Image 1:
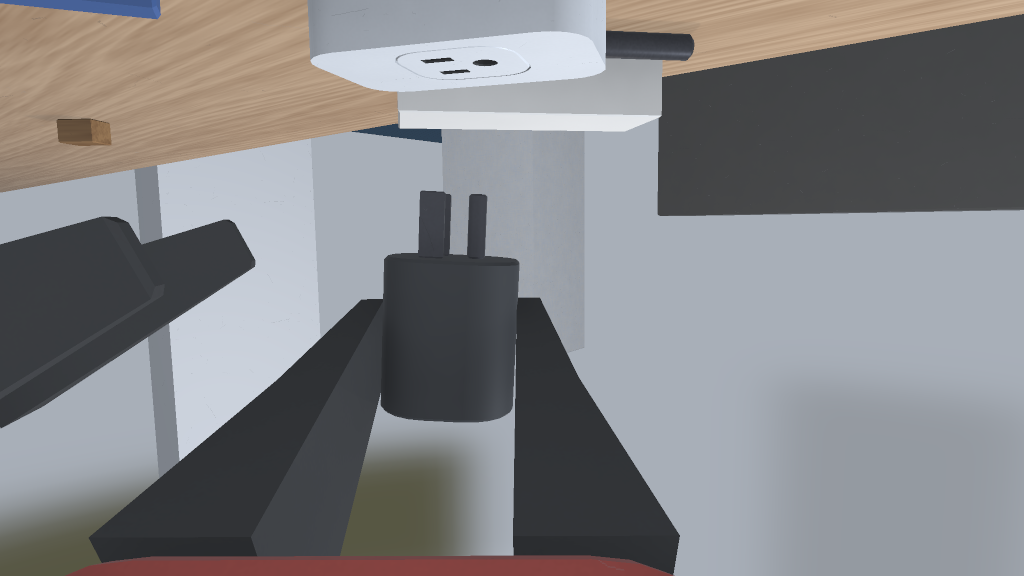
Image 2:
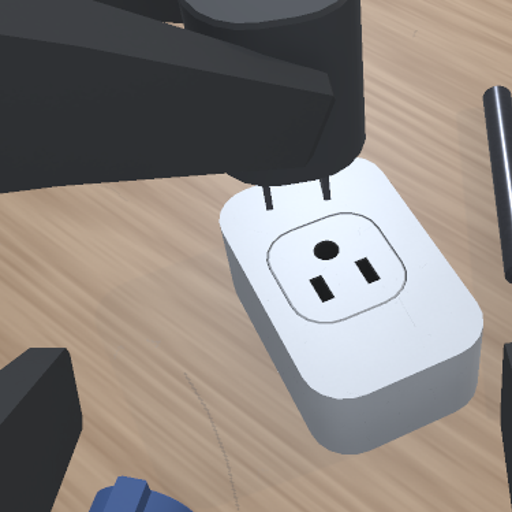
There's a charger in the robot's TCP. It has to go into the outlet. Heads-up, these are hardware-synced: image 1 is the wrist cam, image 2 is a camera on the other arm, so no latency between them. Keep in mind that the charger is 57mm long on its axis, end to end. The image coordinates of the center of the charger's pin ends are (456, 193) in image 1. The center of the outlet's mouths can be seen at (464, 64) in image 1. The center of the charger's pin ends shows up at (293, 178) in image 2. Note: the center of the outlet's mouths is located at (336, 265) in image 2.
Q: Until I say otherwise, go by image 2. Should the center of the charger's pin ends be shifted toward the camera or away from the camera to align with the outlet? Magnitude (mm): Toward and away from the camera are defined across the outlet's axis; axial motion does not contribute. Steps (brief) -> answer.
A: Image 2: leading end at (293, 178), outlet at (336, 265)
Image 1: leading end at (456, 193), outlet at (464, 64)
Let g be the gap along the axis, d the offset away from image 2's camera, and s the offset to the right in image 2
s ≈ -7.8 mm
In image 2 it looks 20.1 mm out along the axis: 0.65 g + 0.76 d + 0.02 s = 20.1
In image 1 it looks 31.6 mm out along the axis: 0.97 g + 0.24 s = 31.6
Solving: g = 34.5 mm, d = -2.9 mm
Answer: 2.9 mm away
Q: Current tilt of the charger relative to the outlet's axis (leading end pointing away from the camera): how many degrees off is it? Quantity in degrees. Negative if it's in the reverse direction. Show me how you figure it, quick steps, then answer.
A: Leading end at (293, 178)
30 mm back along its center line: (279, 75)
If it were straight, that would be at (278, 69)
The difference has a component of 5.8 px toward the camera
At about 3.24 px/mm, that's 5.8 / 3.24 = 1.8 mm
Its tail end leans asin(1.8 / 30) = 3° that way, so its leading end points away from the camera
Answer: 3
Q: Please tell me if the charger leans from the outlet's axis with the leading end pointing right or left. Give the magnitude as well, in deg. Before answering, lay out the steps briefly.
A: Leading end at (293, 178)
30 mm back along its center line: (279, 75)
If it were straight, that would be at (278, 69)
The difference has a component of 0.4 px right
At about 5.07 px/mm, that's 0.4 / 5.07 = 0.1 mm
Its tail end leans asin(0.1 / 30) = 0° that way
Answer: 0°
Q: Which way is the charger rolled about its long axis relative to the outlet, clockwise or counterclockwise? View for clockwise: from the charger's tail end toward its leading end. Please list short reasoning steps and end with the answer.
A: Across its leading end, its midline runs from (261, 183) to (324, 173)
Matched to the outlet, that would run from (263, 189) to (321, 167)
So it's rolled about 15° clockwise
Answer: Clockwise
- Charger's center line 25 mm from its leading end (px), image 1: (452, 287)
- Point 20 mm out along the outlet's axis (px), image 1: (466, 140)
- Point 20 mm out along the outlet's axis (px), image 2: (331, 210)
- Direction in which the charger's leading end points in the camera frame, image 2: [0.01, 0.55, 0.84]
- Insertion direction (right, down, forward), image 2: [0.02, 0.60, 0.80]
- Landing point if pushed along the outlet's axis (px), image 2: (306, 277)
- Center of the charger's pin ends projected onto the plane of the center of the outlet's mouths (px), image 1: (452, 56)
